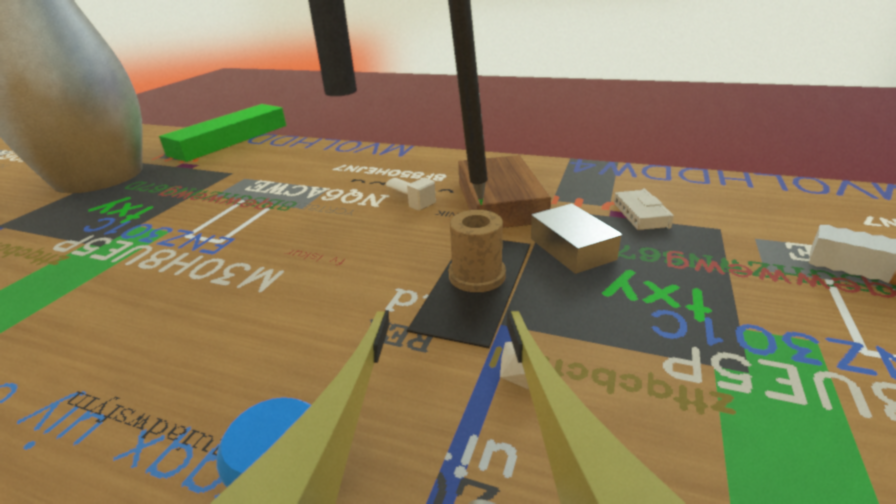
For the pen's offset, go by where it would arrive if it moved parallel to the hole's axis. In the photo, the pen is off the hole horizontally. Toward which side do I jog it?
The left side
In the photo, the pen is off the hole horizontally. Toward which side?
The right side
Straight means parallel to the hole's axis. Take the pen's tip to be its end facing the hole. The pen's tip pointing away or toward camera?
away
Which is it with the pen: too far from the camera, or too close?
Too far from the camera, 13.9 mm.
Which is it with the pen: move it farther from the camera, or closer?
Move it closer to the camera, 13.9 mm.
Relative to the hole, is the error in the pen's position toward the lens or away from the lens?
Away from the lens
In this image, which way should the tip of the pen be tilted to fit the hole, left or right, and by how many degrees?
Left, 5 degrees
